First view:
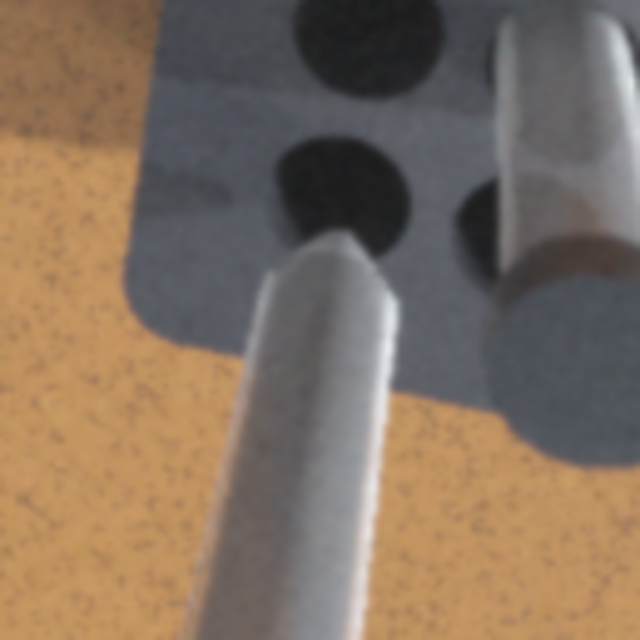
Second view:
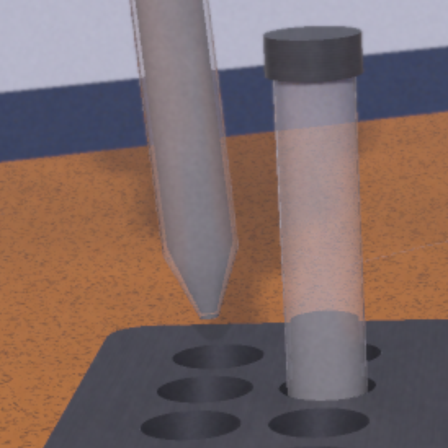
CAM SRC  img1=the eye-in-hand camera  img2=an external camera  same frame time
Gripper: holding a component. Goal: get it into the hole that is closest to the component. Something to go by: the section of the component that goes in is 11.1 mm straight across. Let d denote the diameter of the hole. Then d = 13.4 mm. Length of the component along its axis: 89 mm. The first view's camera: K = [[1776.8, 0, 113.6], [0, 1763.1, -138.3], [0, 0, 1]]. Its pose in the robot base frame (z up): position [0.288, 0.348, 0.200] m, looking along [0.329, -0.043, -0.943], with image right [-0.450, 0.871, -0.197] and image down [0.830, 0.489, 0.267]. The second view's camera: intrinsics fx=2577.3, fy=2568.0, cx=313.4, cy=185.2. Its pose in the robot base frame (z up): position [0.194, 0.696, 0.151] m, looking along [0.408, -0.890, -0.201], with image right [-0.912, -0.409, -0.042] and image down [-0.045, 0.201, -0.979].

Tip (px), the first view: [338, 244]
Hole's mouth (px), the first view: [337, 201]
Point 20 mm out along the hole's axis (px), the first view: [318, 313]
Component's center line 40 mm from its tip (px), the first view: [283, 560]
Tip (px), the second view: [209, 317]
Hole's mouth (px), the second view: [218, 356]
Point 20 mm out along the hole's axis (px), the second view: [211, 222]
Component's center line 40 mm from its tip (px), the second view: [174, 44]
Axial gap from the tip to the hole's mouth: 6 mm
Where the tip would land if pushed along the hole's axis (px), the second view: [211, 357]
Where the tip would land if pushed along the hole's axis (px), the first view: [343, 212]

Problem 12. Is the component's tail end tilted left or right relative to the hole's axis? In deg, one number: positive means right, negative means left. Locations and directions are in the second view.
-4

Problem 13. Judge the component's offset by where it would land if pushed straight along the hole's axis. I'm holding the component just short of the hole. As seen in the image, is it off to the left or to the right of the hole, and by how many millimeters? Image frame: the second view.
To the left, 1 mm

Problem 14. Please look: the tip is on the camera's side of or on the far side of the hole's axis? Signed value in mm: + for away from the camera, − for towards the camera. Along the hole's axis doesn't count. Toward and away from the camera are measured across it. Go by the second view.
-1

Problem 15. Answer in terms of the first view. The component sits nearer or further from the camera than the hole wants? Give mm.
Further, 1 mm.

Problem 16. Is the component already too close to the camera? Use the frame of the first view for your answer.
No
